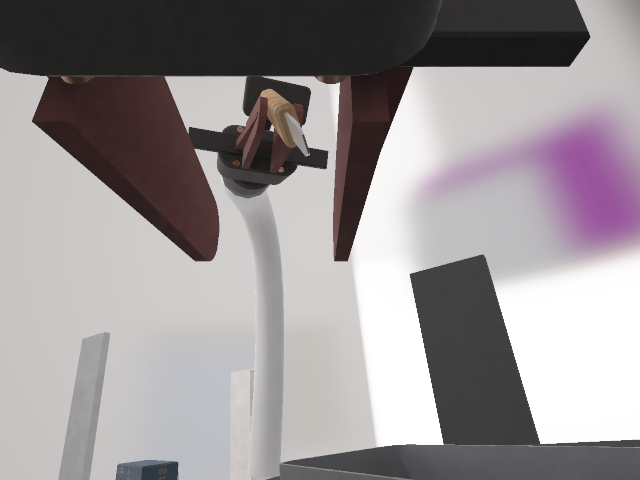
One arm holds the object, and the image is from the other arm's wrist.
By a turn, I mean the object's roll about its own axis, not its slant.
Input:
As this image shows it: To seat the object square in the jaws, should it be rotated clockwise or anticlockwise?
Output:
Clockwise
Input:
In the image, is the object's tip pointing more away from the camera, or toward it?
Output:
Toward
